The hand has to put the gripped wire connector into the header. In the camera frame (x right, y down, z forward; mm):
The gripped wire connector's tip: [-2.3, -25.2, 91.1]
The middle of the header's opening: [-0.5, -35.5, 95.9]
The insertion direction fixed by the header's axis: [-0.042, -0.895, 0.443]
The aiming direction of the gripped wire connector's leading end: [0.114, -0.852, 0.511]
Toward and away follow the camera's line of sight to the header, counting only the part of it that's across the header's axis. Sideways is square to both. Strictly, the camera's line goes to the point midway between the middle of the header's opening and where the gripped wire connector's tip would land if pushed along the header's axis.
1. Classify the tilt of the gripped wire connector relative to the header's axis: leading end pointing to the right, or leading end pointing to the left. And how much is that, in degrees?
Right, 9°

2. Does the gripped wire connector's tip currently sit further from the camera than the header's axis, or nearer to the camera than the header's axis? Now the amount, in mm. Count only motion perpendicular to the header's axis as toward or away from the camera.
0 mm

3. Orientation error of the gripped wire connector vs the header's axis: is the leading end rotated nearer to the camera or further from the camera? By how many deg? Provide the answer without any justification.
Further, 5°

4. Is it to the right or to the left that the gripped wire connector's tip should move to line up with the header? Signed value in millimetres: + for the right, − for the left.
2
